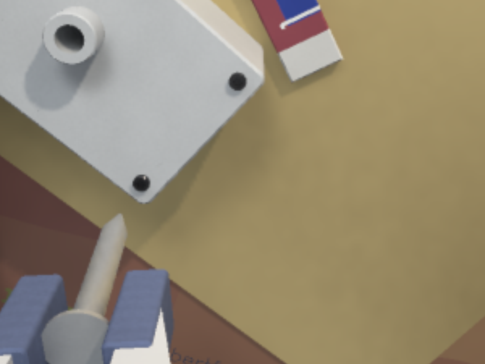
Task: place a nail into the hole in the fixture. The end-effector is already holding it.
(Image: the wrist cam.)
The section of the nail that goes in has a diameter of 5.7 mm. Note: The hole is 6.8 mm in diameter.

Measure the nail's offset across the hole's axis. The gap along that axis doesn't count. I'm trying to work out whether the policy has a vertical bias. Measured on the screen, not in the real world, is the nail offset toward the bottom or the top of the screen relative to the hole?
Bottom
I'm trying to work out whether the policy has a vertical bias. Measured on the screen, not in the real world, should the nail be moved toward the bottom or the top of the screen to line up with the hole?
Top
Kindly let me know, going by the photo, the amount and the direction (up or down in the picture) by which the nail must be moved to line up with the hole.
Up, 40.0 mm
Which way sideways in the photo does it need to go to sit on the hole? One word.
left
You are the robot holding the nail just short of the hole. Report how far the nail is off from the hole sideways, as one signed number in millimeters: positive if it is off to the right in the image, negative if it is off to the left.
+9.9 mm
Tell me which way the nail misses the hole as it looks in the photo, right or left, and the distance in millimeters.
Right, 9.9 millimeters
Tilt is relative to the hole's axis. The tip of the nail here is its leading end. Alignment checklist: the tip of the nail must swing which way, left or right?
right
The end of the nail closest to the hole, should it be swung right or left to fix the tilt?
It should be swung right.
